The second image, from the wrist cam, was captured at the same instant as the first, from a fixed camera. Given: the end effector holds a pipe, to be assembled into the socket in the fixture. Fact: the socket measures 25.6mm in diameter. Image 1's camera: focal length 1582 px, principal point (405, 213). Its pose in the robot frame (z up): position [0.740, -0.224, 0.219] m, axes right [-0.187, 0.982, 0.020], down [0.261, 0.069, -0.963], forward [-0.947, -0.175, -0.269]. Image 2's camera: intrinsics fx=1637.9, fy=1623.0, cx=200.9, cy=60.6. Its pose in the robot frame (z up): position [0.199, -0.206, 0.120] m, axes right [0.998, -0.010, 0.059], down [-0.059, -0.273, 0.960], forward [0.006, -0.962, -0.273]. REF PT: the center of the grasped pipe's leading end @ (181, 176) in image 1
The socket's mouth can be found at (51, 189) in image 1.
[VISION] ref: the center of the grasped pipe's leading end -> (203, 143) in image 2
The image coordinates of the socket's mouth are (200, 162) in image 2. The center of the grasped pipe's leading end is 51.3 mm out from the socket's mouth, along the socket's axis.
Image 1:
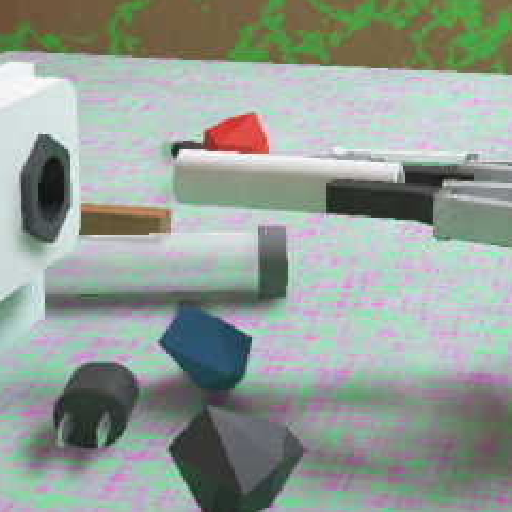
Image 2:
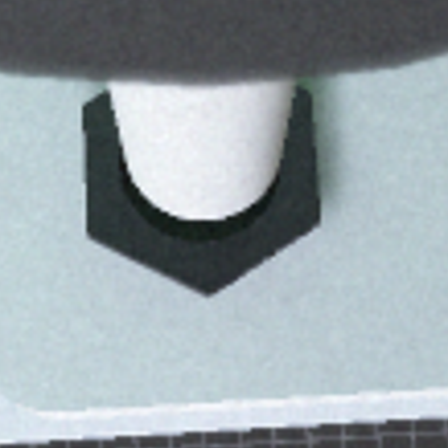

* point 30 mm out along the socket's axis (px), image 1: (127, 195)
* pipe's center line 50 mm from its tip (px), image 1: (313, 185)
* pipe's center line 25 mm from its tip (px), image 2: (202, 93)
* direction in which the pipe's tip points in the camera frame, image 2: [0.00, 0.27, 0.96]
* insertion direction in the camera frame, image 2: [0.01, 0.27, 0.96]
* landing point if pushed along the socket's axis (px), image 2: (206, 215)
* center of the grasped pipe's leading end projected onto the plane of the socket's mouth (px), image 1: (50, 167)
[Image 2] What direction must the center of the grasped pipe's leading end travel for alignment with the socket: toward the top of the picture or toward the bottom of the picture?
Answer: up
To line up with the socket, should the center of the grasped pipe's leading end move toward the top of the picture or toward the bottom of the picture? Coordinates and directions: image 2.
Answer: up
